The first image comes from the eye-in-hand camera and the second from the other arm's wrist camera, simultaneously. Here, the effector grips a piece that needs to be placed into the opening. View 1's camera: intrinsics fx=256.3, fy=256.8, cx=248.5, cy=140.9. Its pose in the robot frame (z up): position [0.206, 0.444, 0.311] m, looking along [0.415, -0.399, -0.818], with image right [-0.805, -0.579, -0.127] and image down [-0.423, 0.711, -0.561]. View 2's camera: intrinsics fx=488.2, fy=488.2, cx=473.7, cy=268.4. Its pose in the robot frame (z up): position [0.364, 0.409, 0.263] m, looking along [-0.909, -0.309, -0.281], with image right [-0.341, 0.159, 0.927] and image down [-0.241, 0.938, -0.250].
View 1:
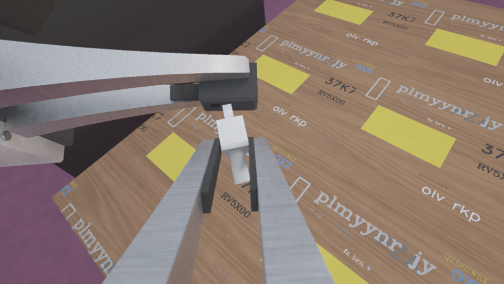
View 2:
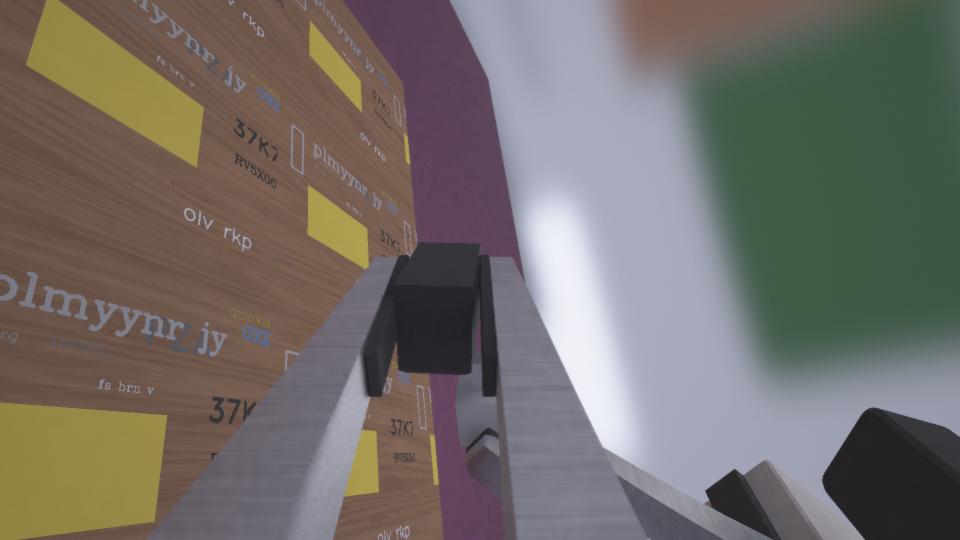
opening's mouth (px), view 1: (214, 105)
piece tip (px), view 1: (226, 105)
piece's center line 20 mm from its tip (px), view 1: (235, 149)
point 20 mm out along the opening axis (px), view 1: (214, 148)
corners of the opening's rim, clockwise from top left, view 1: (209, 104), (219, 103), (220, 106), (210, 106)
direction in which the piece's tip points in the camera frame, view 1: [-0.21, -0.93, 0.31]
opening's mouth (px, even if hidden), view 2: (446, 360)
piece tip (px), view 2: (476, 358)
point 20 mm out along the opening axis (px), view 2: (447, 443)
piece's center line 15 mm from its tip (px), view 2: (481, 409)
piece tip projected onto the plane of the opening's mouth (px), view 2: (476, 346)
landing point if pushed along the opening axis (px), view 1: (226, 100)

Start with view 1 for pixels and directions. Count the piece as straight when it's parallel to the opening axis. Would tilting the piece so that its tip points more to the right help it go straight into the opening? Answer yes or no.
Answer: yes

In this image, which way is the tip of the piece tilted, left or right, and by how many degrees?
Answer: Left, 10 degrees

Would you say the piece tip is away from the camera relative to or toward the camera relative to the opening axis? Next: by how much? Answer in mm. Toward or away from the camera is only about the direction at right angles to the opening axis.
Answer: toward, 6.2 mm

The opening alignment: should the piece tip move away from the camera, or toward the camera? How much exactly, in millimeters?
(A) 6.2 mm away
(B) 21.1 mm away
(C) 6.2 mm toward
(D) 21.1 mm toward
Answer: A

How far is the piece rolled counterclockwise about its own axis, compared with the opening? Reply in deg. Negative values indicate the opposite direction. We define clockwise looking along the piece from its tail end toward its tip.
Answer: 0

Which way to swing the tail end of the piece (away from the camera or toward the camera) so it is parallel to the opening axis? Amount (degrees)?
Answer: away, 5°

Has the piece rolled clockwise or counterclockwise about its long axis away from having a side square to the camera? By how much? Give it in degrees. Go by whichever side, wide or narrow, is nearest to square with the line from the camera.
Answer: Unclear from this view: somewhere between 15° clockwise and 38° counterclockwise. I'd look again from closer, or from another side.

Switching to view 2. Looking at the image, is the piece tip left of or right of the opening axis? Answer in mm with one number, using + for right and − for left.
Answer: 6.1

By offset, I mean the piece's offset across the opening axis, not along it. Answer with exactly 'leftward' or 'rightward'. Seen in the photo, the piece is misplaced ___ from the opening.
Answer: rightward
